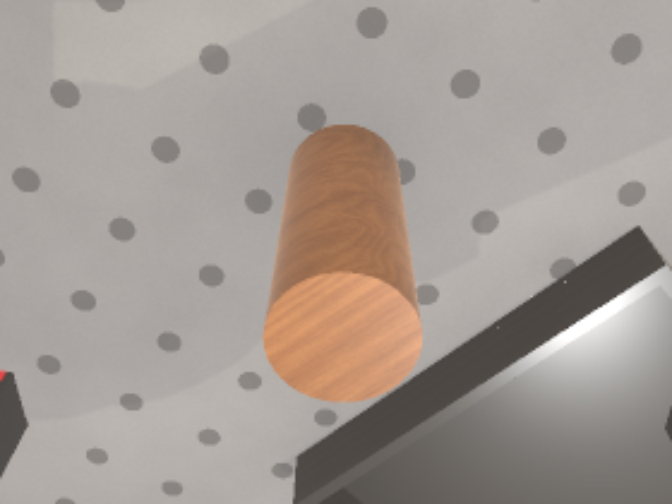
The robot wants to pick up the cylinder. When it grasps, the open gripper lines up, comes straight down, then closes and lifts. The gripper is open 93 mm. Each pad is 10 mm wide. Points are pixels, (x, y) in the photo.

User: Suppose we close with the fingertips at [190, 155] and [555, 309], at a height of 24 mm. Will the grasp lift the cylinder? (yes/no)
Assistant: yes
